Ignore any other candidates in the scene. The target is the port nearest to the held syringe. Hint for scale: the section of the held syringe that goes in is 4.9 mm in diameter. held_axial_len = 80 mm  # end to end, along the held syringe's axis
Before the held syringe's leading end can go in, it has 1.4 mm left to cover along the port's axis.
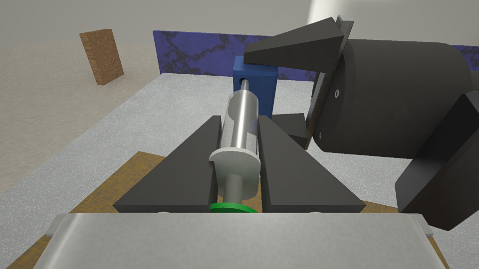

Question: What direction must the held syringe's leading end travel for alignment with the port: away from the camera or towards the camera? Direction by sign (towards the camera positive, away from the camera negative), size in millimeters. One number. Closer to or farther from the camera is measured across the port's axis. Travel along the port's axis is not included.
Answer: -0.6

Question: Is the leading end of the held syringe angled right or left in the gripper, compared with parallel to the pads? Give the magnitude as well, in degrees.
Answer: right, 5 degrees

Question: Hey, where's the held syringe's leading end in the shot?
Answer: (245, 82)

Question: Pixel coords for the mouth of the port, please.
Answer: (243, 81)

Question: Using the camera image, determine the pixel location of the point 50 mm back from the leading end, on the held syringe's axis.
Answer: (238, 147)

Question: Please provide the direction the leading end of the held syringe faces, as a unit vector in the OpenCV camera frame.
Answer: [0.08, -0.71, 0.70]

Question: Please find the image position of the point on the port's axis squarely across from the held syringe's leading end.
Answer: (243, 83)

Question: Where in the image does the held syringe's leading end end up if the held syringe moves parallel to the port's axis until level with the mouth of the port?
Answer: (245, 81)
